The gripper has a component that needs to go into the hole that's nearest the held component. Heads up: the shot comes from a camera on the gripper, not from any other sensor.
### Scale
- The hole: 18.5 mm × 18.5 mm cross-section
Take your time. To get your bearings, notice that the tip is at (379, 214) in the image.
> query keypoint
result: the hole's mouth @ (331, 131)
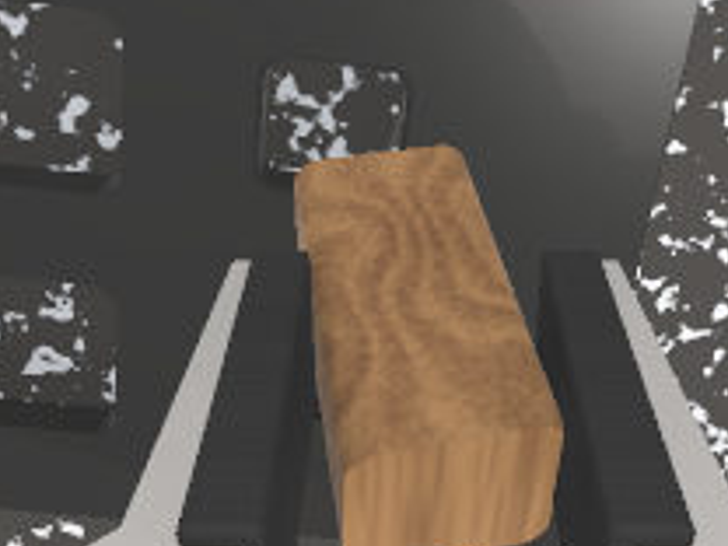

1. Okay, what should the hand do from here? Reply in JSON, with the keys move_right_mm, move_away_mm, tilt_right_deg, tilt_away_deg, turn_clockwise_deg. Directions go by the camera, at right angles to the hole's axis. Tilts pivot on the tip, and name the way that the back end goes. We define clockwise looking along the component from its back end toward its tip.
{"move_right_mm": -6.8, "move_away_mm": 0.3, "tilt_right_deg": -14, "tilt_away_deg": -15, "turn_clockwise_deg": 7}
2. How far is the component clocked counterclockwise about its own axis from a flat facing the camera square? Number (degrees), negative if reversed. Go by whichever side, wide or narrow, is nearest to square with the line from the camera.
-10.8
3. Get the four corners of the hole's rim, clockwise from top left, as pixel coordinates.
(265, 57), (409, 73), (393, 201), (255, 186)
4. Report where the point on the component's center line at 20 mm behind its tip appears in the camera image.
(417, 366)
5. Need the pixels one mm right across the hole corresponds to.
7.7
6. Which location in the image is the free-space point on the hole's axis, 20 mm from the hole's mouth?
(317, 205)
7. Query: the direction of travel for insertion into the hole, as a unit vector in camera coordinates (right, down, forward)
[0.00, -0.34, 0.94]
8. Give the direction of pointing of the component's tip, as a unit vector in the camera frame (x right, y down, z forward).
[-0.20, -0.59, 0.78]
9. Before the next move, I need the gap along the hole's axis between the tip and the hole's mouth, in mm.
21.0
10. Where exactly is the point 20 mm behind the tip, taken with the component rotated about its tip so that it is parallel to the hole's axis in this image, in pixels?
(373, 323)
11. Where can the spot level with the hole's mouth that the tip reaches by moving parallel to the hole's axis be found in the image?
(383, 135)
